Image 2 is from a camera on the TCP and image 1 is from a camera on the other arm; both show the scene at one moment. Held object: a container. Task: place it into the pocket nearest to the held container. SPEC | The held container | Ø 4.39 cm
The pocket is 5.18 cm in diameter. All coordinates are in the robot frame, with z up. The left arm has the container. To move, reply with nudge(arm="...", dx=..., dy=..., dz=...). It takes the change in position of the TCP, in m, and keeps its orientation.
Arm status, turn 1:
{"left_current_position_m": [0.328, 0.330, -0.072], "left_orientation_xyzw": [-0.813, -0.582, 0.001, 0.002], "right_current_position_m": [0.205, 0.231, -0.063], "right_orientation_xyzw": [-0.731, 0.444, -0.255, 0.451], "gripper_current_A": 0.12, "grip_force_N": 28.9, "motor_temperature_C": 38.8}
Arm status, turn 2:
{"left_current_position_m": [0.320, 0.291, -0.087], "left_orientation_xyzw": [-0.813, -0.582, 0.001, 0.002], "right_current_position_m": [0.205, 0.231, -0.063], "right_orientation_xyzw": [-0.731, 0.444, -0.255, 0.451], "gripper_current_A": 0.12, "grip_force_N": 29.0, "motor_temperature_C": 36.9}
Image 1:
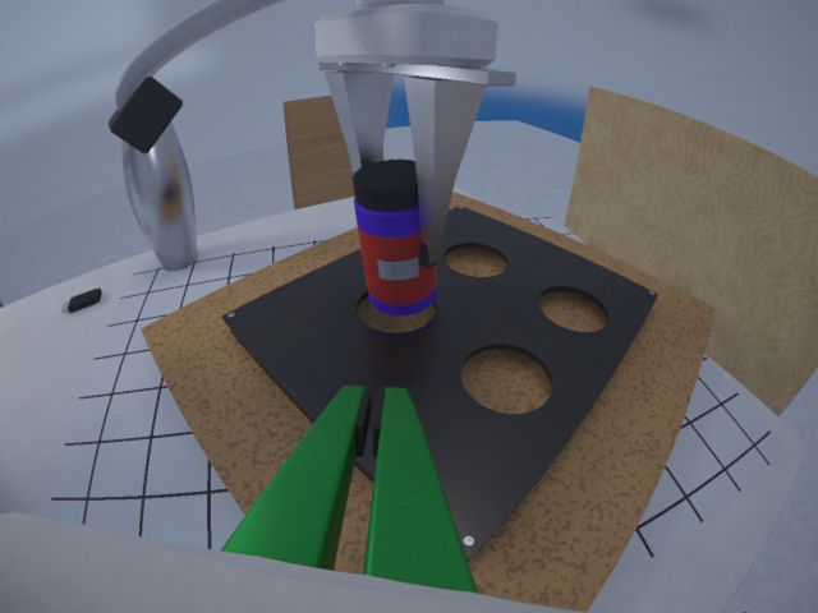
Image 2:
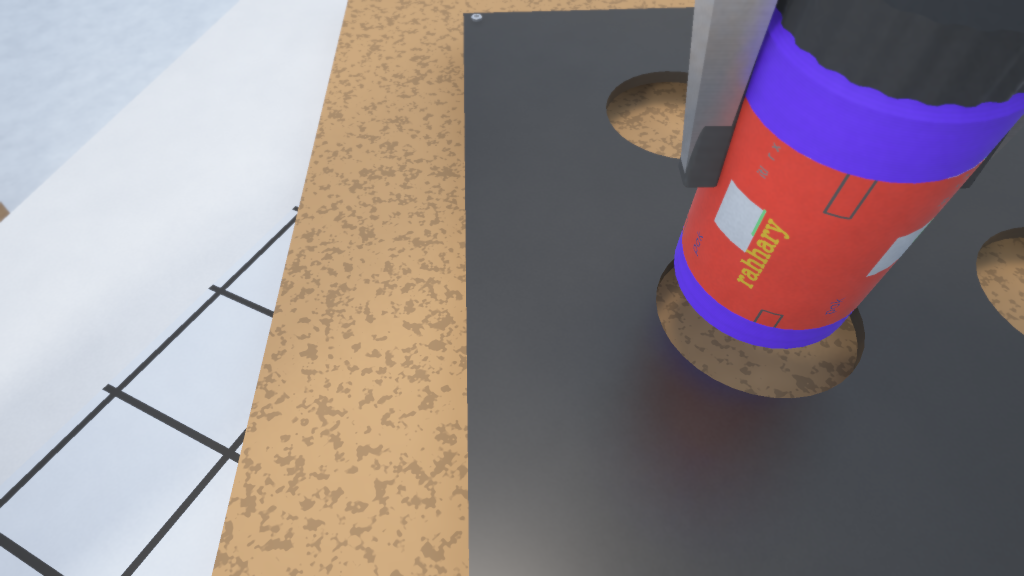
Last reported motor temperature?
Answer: 36.9 C
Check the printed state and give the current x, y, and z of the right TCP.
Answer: [0.205, 0.231, -0.063]
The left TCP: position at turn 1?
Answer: [0.328, 0.330, -0.072]
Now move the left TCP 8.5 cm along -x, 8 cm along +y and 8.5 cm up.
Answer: nudge(arm="left", dx=-0.085, dy=0.080, dz=0.085)
